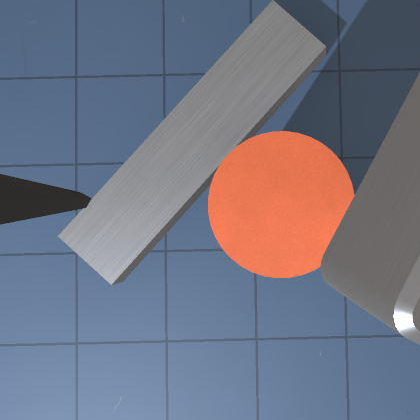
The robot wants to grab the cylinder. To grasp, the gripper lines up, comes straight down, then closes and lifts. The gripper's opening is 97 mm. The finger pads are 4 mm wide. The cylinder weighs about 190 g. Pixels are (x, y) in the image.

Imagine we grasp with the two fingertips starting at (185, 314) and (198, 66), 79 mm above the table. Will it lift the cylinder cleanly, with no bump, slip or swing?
No.
